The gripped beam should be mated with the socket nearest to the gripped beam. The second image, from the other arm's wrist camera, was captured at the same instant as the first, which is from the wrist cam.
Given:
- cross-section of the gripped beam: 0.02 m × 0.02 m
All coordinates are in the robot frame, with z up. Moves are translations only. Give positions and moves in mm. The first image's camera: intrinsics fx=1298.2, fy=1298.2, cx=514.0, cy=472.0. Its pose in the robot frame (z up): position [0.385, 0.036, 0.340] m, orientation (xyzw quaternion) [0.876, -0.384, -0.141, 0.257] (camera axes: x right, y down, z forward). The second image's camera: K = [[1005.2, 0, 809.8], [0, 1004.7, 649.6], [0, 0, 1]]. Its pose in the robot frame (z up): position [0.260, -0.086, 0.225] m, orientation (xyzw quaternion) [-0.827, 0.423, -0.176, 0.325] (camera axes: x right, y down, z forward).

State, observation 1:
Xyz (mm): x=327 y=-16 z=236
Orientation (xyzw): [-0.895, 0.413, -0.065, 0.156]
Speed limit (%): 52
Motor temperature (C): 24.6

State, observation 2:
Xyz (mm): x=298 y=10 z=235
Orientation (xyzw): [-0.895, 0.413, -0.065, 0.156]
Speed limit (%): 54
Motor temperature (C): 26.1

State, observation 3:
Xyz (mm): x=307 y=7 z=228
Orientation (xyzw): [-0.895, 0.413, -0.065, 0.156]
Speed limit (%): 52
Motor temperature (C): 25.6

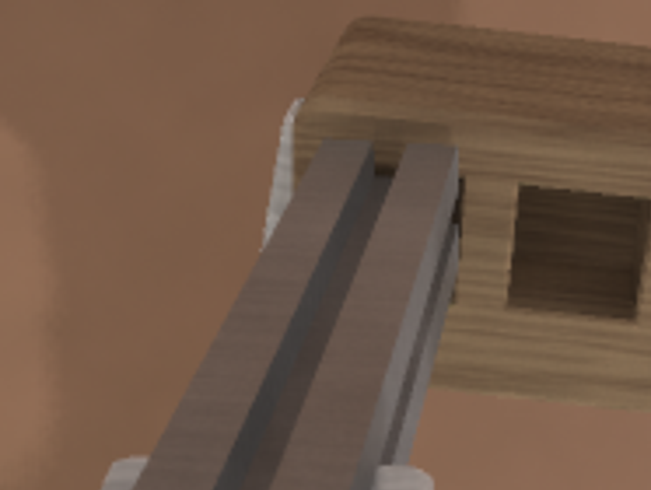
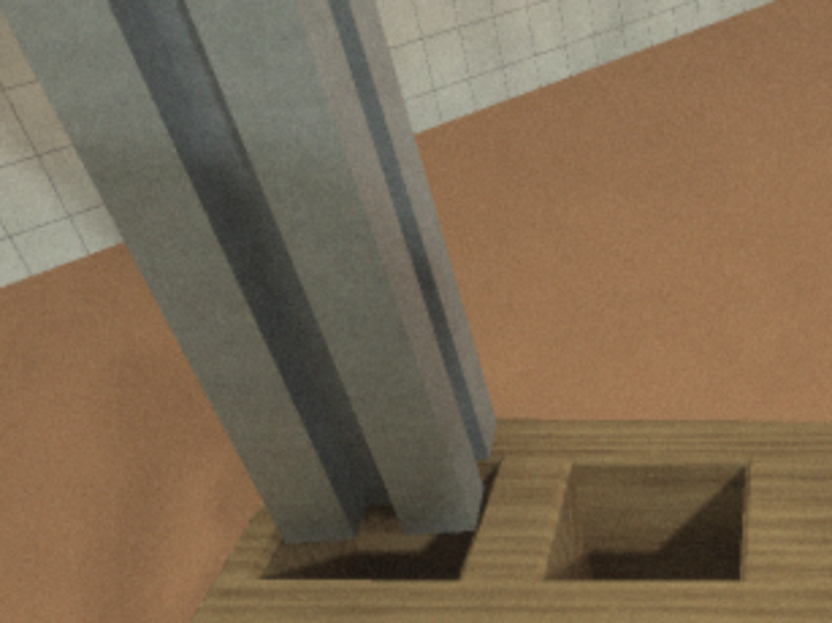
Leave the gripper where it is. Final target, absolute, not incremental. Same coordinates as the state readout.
x=307 y=7 z=228
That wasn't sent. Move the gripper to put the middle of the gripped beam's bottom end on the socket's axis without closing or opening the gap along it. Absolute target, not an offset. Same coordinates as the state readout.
x=303 y=4 z=228
